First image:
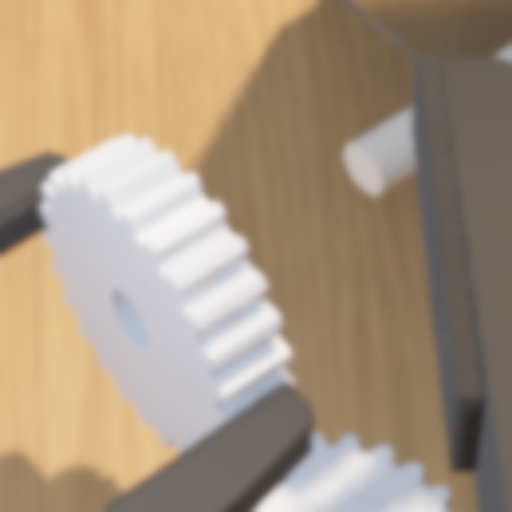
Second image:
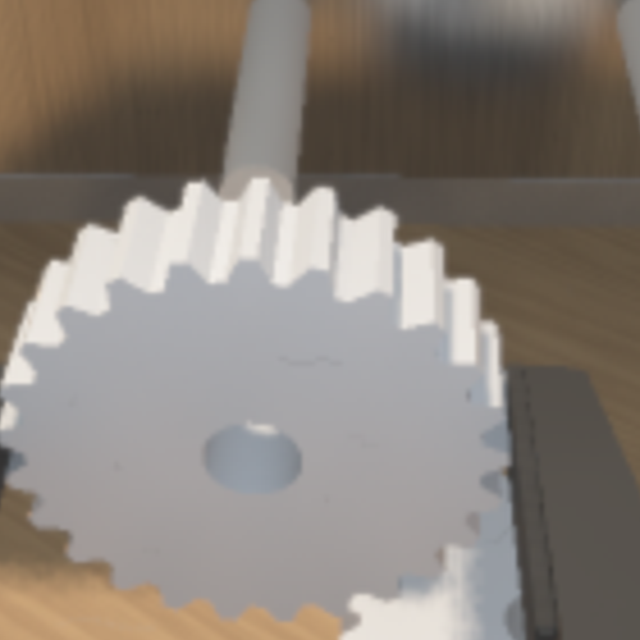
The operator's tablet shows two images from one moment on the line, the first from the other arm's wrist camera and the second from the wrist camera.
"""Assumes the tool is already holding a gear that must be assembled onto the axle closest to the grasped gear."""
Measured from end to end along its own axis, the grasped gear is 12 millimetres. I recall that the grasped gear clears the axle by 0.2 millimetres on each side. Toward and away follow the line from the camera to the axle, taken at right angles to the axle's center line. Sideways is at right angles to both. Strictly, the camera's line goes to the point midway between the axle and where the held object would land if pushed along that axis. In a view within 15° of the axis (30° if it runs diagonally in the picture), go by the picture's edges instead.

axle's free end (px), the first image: (363, 169)
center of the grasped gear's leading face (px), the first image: (193, 280)
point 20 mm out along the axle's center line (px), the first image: (272, 226)
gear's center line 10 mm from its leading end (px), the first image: (141, 312)
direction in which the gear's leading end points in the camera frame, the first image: [0.80, -0.39, 0.46]
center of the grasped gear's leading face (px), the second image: (263, 375)
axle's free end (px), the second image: (256, 196)
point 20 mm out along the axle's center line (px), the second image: (244, 295)
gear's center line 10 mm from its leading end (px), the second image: (254, 443)
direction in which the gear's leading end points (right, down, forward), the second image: [0.03, -0.60, 0.80]
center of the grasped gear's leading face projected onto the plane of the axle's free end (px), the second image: (285, 164)
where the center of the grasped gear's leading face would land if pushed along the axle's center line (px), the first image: (380, 163)
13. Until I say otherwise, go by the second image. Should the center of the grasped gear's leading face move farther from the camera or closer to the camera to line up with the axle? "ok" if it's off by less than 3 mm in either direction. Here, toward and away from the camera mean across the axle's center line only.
farther
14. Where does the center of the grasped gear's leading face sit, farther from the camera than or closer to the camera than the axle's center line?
closer
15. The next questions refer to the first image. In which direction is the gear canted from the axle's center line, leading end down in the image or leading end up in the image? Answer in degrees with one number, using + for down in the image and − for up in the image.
1
